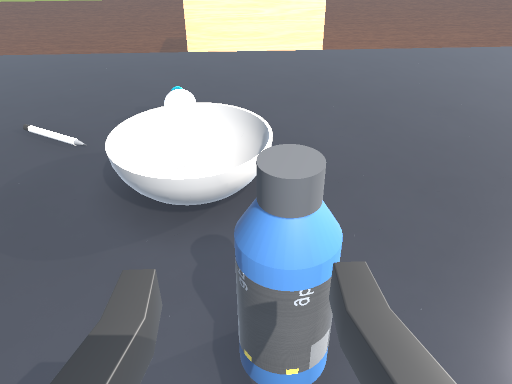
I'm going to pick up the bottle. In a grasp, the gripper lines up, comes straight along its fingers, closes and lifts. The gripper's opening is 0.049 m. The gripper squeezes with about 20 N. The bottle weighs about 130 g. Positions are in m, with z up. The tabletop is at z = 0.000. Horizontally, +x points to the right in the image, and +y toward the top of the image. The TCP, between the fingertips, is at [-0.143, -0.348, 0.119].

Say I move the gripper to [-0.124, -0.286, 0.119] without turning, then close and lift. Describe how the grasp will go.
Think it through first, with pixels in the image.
Open fingertips: [234, 172] and [356, 168]
Their height above the table: 0.119 m
Way in: clear.
The fingers overlap it by 0.012 m from their tips.
Width at the pads: 0.027 m
Once gripped, the pads press on it about 5° from head-on.
Weight: about 130 g
Center of mass: [285, 284]
The pads can hold that.
Answer: It's held firmly, and lifts cleanly.

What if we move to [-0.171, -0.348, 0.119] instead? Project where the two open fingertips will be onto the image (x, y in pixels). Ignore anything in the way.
[63, 288] and [235, 282]

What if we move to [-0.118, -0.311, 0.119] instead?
[249, 211] and [386, 207]

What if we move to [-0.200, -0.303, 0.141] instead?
[7, 146] and [152, 142]

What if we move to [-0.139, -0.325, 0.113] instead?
[186, 250] and [332, 245]

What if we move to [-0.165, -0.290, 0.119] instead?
[131, 179] and [256, 175]

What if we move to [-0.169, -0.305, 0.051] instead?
[139, 325] and [248, 321]

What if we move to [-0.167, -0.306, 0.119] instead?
[114, 203] and [249, 198]
